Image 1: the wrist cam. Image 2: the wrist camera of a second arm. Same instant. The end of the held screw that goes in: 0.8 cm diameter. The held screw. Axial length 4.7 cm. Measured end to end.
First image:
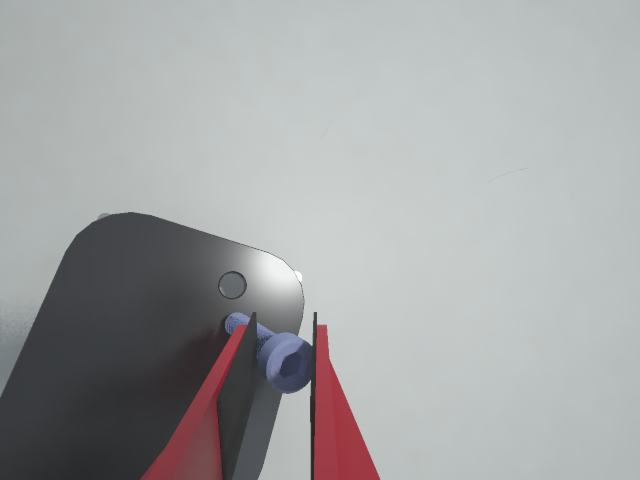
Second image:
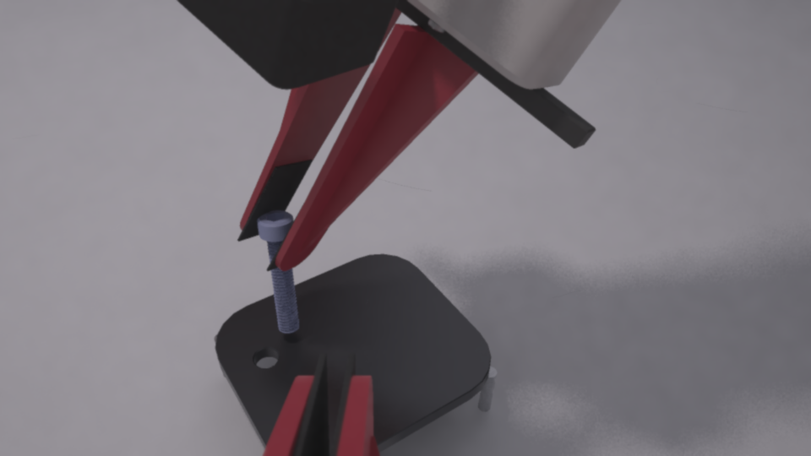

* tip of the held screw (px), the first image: (236, 323)
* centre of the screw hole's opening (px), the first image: (232, 285)
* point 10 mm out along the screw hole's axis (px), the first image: (234, 283)
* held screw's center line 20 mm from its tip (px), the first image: (255, 337)
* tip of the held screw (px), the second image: (289, 327)
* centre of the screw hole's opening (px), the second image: (266, 357)
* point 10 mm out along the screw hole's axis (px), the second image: (262, 340)
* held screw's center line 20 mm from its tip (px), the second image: (283, 282)
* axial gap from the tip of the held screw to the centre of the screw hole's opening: 4.4 mm
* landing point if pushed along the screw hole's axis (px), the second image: (290, 335)
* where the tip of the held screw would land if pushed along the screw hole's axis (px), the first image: (235, 322)
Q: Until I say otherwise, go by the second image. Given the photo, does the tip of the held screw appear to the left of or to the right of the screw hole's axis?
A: right
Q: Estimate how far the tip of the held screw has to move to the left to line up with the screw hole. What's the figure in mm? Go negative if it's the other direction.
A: 10.0
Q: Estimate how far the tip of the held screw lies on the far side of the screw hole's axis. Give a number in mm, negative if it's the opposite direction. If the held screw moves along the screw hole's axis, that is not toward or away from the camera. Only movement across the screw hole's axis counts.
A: 8.4
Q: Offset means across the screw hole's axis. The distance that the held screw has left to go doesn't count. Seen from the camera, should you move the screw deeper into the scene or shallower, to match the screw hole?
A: Shallower
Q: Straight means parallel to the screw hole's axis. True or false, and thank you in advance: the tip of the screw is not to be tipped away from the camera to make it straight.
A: False
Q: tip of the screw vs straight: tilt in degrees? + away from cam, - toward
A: -14.3°
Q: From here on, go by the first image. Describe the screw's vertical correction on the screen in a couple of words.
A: Move it up
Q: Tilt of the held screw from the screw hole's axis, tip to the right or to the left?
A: left
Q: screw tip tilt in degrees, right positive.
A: -11.3
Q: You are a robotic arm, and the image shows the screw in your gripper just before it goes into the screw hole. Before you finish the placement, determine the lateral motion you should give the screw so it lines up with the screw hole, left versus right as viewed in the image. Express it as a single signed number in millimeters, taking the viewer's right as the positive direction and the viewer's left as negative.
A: -1.4 mm
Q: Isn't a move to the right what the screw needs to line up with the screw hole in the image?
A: No
